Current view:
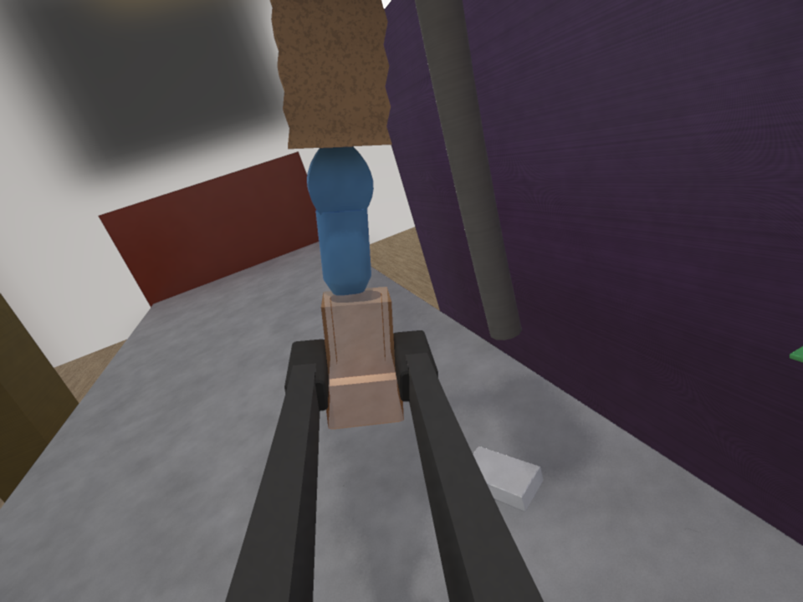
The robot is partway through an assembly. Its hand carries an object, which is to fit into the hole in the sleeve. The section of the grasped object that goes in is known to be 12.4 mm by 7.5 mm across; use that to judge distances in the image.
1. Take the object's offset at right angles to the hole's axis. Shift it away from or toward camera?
Toward
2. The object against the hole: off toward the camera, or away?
away
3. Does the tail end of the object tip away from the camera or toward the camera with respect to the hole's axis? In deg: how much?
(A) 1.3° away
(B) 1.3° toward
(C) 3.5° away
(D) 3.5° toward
D
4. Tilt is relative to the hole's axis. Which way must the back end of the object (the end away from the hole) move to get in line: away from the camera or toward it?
Away from the camera
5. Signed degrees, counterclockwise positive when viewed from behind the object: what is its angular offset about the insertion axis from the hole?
+6.6
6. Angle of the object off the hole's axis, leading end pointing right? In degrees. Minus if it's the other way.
-0.2
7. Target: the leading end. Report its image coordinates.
(348, 291)
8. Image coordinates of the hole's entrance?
(355, 296)
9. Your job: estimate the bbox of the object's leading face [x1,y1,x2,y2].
[332, 286, 364, 295]
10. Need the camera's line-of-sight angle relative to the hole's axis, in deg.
71.1°
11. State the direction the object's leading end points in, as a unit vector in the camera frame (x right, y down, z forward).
[0.03, 0.92, 0.40]
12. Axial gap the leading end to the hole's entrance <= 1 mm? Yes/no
yes
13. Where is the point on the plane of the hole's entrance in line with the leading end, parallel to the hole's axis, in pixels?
(348, 292)
